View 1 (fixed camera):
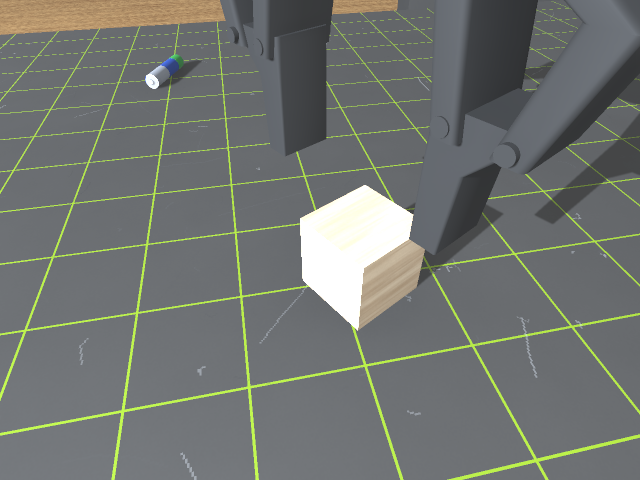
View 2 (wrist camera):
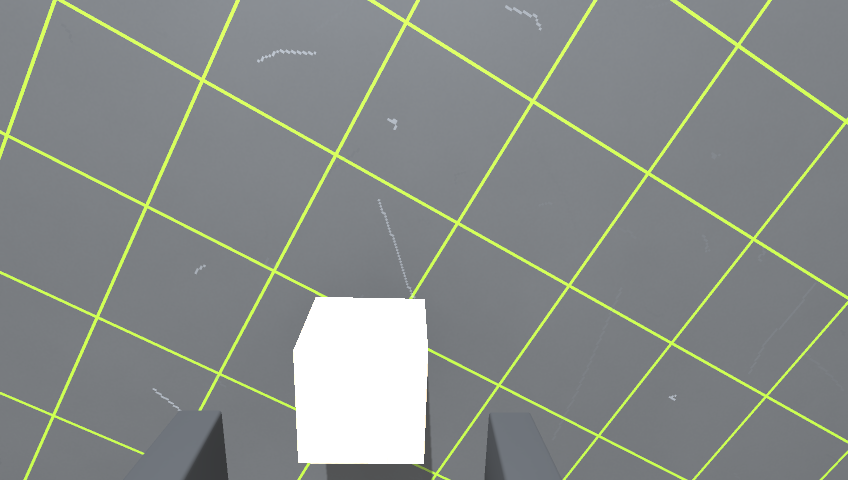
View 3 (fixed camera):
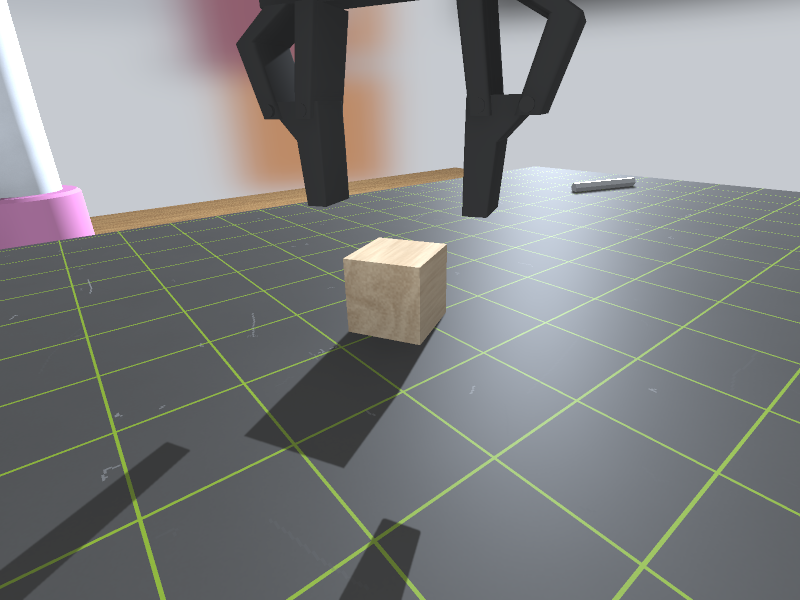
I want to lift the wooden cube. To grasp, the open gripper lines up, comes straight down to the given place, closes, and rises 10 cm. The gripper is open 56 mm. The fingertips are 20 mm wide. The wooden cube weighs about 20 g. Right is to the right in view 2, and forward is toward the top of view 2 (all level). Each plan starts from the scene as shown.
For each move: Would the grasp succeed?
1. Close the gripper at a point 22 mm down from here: Yes.
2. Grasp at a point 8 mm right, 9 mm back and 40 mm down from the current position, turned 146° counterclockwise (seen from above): No.
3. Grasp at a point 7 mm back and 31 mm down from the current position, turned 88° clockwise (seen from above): Yes.
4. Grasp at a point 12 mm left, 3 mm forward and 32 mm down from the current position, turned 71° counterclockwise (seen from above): Yes.
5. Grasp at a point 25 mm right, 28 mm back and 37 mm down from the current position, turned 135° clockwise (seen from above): No.
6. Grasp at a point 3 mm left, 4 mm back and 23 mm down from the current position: Yes.
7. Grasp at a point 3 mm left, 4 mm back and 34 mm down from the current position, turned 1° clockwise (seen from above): Yes.
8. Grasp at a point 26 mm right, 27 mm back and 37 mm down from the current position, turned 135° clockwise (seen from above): No.
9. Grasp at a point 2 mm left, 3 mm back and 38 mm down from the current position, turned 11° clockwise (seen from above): Yes.
